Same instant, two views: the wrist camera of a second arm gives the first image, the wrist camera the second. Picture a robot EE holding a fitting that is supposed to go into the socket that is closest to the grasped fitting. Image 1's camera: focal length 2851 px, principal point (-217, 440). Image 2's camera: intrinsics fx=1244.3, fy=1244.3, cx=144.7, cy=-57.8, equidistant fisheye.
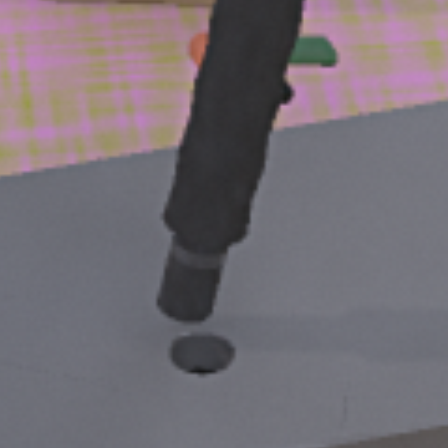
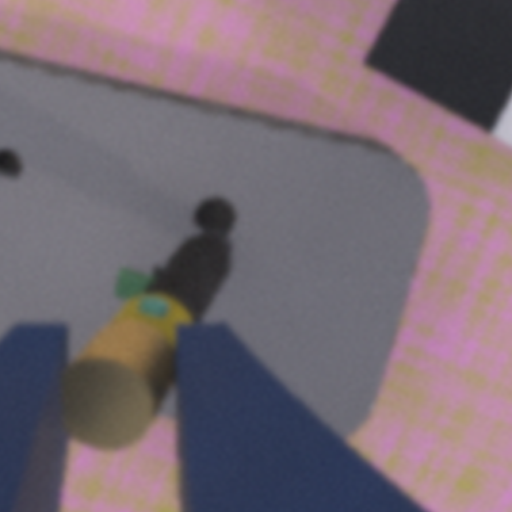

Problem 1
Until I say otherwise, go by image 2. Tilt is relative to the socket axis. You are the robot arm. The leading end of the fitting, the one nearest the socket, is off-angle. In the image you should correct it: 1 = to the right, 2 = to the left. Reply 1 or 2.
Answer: 2
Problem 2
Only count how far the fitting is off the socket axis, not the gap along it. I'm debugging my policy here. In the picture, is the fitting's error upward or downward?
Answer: Downward
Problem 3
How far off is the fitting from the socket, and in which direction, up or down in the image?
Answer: 3 mm down
